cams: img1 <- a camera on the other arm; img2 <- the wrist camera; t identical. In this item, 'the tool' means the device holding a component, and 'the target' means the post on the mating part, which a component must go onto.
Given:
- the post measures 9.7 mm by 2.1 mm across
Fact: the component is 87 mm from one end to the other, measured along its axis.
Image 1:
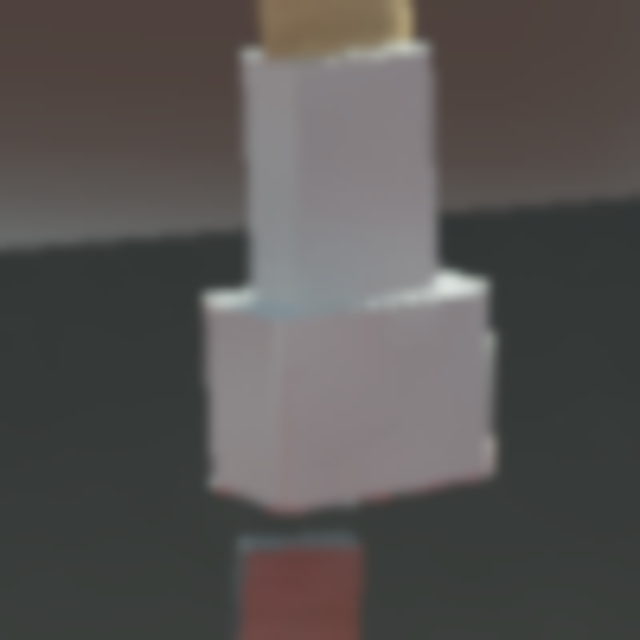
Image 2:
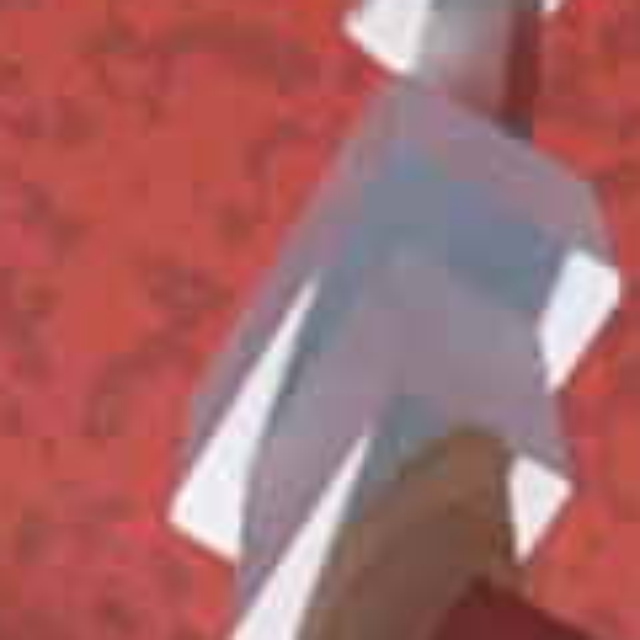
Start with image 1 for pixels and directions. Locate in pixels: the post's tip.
x=300, y=537

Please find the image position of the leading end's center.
x=352, y=481

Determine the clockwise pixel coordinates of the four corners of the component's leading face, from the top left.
x=210, y=485, x=416, y=449, x=496, y=476, x=284, y=514

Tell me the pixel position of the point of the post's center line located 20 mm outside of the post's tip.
x=315, y=284

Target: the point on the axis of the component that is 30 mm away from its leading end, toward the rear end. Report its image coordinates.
x=337, y=97

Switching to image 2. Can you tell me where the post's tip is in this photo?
x=447, y=205

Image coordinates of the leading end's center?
x=385, y=302

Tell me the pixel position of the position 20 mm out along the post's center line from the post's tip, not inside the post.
x=421, y=356

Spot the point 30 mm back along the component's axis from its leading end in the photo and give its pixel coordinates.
x=394, y=534

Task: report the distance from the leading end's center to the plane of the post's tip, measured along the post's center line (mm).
4.3 mm

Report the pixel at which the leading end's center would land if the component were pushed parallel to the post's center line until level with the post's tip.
x=392, y=271

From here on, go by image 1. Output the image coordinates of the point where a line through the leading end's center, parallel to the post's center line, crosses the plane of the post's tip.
x=349, y=535

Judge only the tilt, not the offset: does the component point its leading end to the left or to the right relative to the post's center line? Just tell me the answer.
right

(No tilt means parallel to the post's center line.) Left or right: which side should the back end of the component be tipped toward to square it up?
Right

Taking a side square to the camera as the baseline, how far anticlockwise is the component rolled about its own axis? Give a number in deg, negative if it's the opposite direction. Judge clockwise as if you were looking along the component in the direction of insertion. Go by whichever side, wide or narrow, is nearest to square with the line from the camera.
31

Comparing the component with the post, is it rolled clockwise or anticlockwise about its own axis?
anticlockwise

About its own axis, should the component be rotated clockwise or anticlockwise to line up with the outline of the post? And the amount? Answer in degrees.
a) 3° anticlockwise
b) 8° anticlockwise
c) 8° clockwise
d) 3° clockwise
c

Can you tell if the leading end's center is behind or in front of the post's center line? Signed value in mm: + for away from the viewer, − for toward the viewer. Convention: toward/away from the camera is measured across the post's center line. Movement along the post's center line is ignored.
1.8

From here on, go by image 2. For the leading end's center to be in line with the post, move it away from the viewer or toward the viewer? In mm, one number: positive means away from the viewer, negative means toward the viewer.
-3.6

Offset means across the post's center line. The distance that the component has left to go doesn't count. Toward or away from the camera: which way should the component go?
Toward the camera
